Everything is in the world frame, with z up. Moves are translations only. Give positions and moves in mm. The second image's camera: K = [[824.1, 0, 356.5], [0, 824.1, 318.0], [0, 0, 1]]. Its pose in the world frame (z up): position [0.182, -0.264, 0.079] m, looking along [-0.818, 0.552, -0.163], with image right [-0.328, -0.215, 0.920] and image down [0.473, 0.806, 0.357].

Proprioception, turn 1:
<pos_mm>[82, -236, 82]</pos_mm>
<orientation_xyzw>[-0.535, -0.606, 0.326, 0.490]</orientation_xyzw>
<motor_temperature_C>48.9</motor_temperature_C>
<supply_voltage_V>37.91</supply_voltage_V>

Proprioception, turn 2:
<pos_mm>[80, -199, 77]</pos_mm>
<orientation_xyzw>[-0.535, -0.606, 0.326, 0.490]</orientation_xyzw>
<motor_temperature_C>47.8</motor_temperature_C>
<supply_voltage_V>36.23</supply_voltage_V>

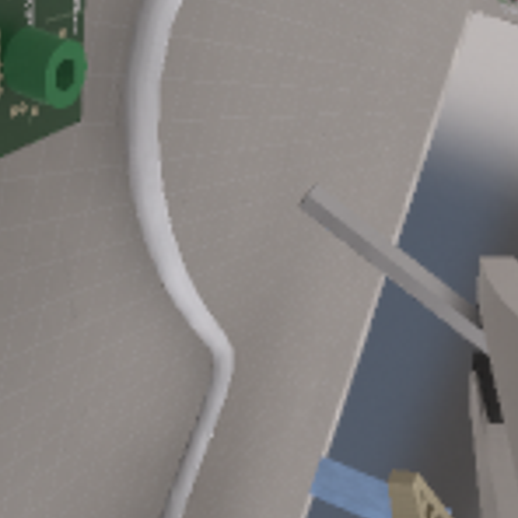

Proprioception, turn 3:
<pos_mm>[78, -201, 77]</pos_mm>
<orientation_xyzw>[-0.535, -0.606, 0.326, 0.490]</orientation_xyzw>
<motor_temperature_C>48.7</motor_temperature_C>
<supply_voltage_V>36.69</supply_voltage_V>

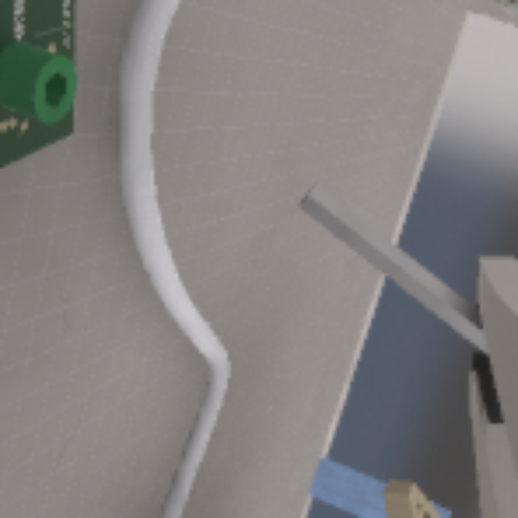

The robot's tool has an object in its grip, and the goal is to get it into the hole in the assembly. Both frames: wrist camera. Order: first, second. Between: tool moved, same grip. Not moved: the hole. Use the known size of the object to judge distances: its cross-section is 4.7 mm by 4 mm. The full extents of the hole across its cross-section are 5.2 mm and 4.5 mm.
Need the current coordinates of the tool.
[78, -201, 77]

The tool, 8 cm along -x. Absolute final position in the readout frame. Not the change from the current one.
[-2, -201, 77]

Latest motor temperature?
48.7 C

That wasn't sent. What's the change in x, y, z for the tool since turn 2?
[-2, -2, 0]
